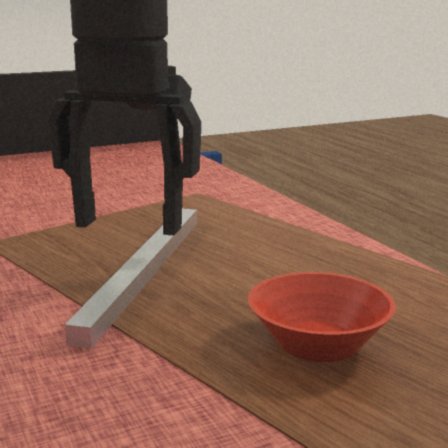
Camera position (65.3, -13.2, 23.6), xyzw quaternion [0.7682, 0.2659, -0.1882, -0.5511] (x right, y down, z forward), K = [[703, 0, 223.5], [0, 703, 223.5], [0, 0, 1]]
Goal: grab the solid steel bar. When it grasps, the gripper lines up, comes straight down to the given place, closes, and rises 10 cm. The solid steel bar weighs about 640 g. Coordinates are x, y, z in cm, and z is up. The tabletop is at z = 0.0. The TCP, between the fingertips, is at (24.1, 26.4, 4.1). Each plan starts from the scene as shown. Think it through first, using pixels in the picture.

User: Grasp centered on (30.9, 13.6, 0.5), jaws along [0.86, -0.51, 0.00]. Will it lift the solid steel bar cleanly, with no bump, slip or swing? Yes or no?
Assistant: Open fingertips: (57, 324) and (74, 371)
Their height above the table: 0.5 cm
Way in: clear.
The fingers overlap it by 1.1 cm from their tips.
They only catch its edge, so the first finger pushes it aside.
Answer: No

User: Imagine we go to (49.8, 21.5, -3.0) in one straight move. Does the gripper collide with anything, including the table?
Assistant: Path of the gripper's tip: (128, 227) to (371, 441)
Height above the table: 4.1 cm to -3.0 cm
After 10.5 cm, a finger hits the bowl at (260, 282).
Answer: Yes

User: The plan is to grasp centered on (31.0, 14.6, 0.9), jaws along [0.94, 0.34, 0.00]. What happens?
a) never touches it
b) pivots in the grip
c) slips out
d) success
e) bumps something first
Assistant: Open fingertips: (33, 328) and (123, 343)
Their height above the table: 0.9 cm
Way in: clear.
The fingers overlap it by 0.7 cm from their tips.
Width at the pads: 1.9 cm
Once gripped, the pads press on it head-on.
Weight: about 640 g
Center of mass: (144, 264), 13.3 cm horizontally from the middle of where it's gripped
That's more twist than the pads can resist.
Answer: b

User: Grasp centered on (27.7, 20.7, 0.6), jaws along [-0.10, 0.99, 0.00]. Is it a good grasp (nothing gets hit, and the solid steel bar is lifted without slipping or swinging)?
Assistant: Open fingertips: (79, 314) and (138, 282)
Their height above the table: 0.6 cm
Way in: a finger hits the solid steel bar at (140, 272).
Answer: No

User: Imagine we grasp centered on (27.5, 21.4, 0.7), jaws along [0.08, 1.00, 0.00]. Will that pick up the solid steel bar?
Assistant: Open fingertips: (79, 306) and (148, 279)
Their height above the table: 0.7 cm
Way in: a finger hits the solid steel bar at (143, 268).
Answer: No.

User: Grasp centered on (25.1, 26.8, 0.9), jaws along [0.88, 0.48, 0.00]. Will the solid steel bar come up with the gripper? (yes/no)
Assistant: Open fingertips: (102, 260) and (180, 266)
Their height above the table: 0.9 cm
Way in: clear.
The fingers overlap it by 0.7 cm from their tips.
Width at the pads: 1.9 cm
Once gripped, the pads press on it head-on.
Weight: about 640 g
Center of mass: (144, 264), 0.2 cm horizontally from the middle of where it's gripped
The pads can hold that.
Answer: yes

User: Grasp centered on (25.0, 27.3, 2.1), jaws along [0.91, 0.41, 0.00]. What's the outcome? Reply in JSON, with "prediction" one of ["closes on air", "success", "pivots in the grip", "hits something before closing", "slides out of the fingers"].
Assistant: Open fingertips: (106, 245) and (182, 252)
Their height above the table: 2.1 cm
Way in: clear.
Between the pads: nothing. They close 0.5 cm short of it.
Answer: {"prediction": "closes on air"}

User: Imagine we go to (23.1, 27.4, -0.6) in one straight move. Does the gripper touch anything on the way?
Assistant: Path of the gripper's tip: (128, 227) to (131, 272)
Height above the table: 4.1 cm to -0.6 cm
After 4.3 cm, a finger hits the table at (172, 266).
Answer: Yes.
